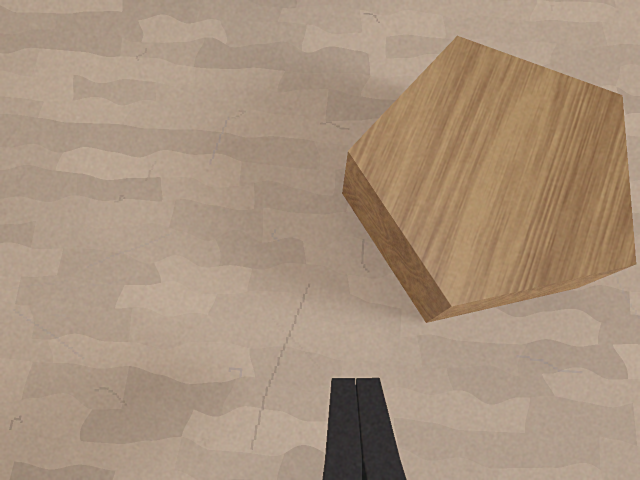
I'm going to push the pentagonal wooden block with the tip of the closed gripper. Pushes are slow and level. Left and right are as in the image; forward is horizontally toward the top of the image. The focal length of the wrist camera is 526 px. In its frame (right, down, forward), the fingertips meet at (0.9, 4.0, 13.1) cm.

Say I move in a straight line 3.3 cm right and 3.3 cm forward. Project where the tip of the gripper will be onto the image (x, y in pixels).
(474, 271)

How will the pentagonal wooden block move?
It slides, and turns counterclockwise by about 10° (seen from above).
